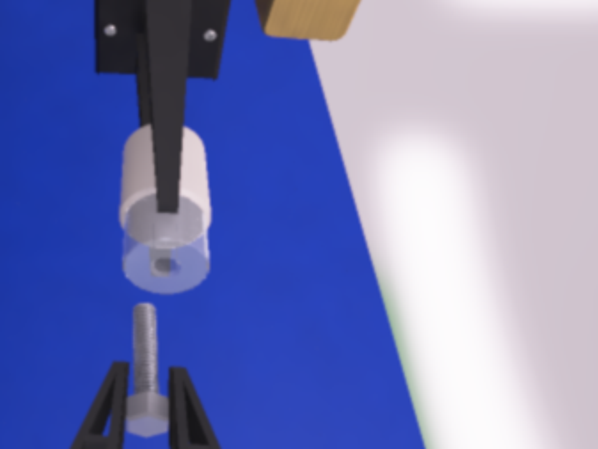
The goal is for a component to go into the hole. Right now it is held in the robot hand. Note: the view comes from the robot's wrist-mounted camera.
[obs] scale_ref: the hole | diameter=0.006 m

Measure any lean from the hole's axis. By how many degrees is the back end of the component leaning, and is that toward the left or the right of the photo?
2°, toward the right.
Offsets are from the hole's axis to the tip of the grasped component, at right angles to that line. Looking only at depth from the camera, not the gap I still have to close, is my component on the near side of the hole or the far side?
It's on the near side.
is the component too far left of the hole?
yes
